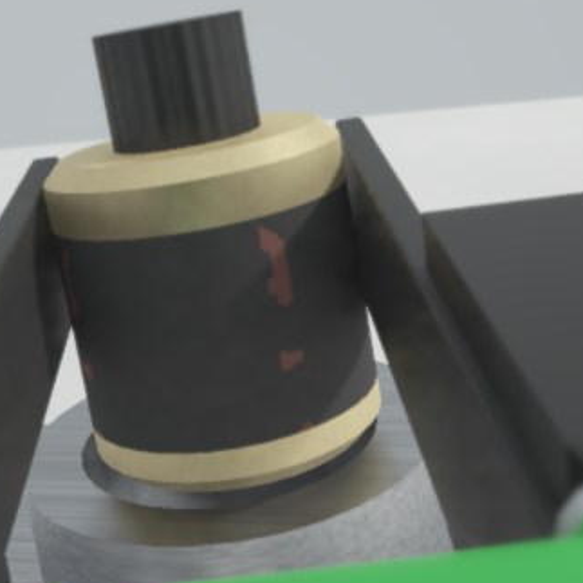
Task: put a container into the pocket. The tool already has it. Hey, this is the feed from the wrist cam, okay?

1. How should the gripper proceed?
Swing the container's tail end 3.5° closer to the camera, pivoting on its bottom. Shift the container 0.0014 m left and 0.0034 m farther from the camera. Then guide it straight in.
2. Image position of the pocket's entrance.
[228, 430]
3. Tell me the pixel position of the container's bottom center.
[241, 433]
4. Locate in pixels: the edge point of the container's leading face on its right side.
[362, 411]
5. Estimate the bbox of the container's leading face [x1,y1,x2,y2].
[119, 386, 364, 491]
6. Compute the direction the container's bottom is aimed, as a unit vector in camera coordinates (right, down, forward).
[0.18, 0.97, 0.18]
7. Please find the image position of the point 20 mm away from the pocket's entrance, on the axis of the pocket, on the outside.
[201, 263]
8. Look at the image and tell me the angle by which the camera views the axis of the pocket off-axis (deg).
64.5°
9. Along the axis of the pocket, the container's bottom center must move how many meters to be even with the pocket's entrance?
0.0010 m
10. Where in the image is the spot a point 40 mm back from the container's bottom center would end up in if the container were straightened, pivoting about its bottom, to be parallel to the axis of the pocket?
[184, 75]
